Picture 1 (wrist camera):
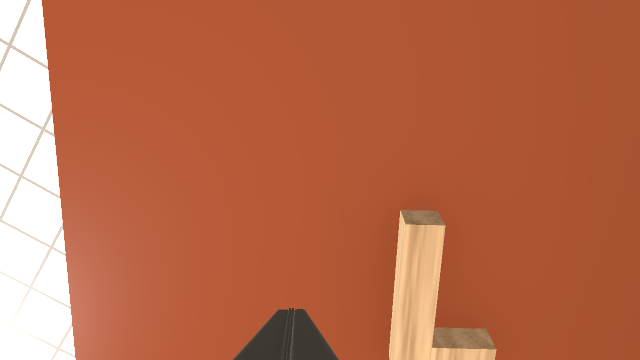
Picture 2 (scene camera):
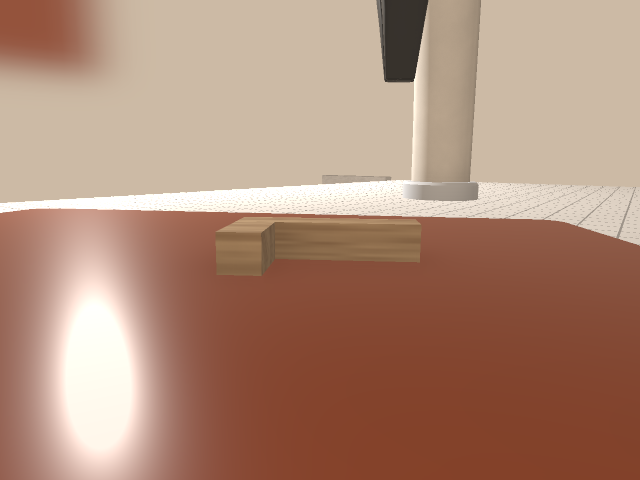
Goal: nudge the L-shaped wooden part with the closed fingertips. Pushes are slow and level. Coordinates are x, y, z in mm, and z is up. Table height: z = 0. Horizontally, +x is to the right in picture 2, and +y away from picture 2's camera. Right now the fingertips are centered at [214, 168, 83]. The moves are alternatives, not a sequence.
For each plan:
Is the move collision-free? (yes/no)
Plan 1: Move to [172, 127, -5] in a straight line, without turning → no
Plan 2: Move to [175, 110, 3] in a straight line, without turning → no
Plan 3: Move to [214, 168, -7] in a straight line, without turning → no
